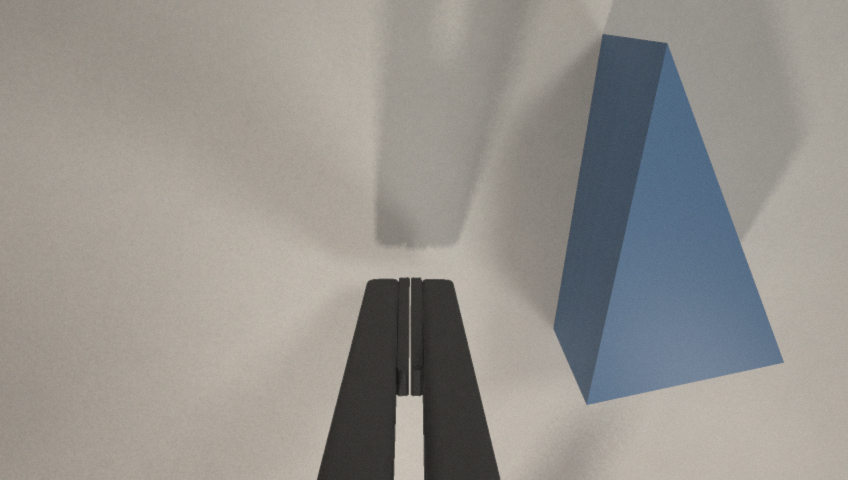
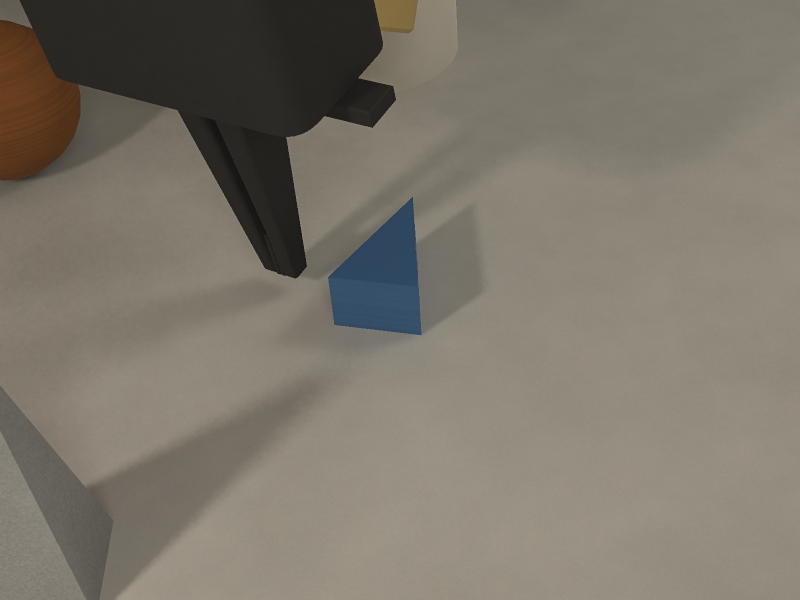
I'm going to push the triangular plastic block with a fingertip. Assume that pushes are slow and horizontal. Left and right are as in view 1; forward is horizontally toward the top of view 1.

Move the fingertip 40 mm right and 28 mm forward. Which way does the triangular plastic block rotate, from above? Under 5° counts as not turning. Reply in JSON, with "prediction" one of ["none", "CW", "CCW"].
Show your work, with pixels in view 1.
The push goes from (410, 290) to (663, 137).
In view 1, it goes mostly right.
The center of mass is at (647, 261). Projected to the push's height, it's at (637, 249).
The push's line passes above the center of mass.
Pushing right, above the center of mass, turns it clockwise.
Answer: {"prediction": "CW"}
